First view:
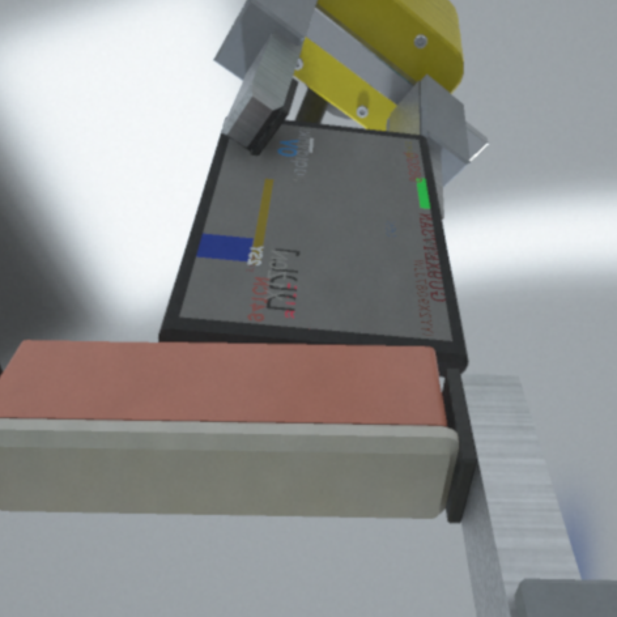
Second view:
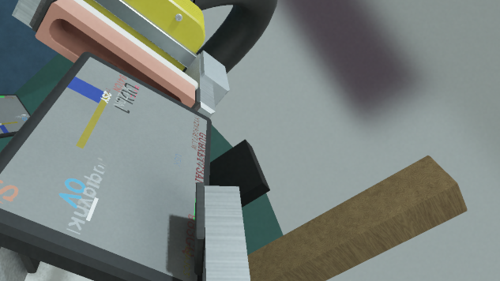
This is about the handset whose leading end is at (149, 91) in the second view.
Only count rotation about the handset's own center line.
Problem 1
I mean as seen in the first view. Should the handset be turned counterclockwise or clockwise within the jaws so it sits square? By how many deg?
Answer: Clockwise, 29 deg

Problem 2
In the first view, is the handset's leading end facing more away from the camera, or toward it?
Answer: Toward

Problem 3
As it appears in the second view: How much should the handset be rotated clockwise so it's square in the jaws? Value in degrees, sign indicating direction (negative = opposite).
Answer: -29
